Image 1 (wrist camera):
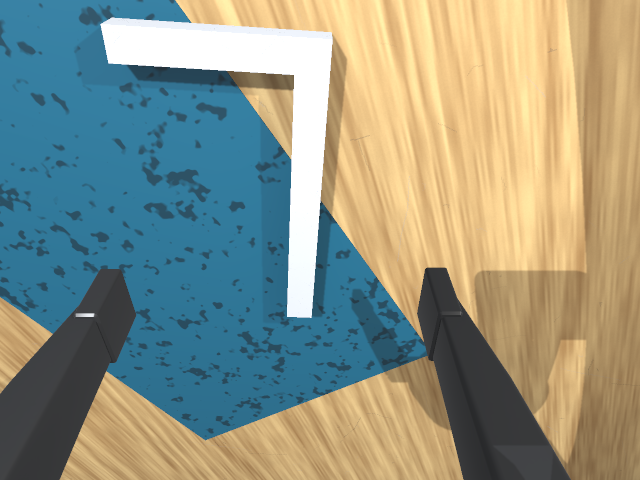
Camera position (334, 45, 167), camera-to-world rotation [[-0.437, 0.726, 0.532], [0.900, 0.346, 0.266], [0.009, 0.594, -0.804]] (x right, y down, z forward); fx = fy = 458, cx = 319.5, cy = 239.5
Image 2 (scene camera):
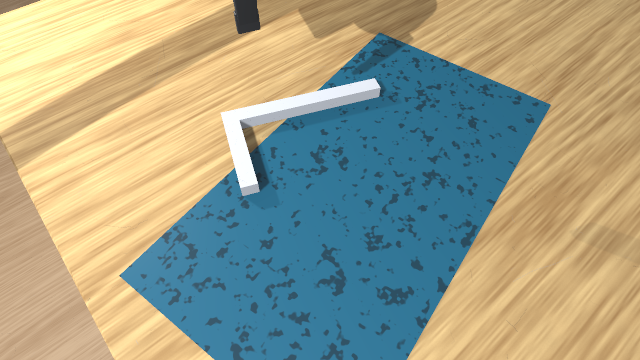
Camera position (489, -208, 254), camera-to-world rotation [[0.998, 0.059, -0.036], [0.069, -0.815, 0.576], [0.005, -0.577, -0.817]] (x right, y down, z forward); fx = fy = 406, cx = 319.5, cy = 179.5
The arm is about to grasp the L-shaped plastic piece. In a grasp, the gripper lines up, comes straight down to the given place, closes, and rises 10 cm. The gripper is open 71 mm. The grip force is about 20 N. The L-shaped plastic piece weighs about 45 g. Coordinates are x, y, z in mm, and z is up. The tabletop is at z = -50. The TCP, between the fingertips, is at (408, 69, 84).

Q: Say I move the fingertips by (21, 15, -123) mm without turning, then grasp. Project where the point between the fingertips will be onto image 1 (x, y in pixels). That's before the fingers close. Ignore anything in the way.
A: (304, 158)

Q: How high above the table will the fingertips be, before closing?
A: 10 mm

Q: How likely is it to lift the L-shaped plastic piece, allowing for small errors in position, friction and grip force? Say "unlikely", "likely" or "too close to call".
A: too close to call
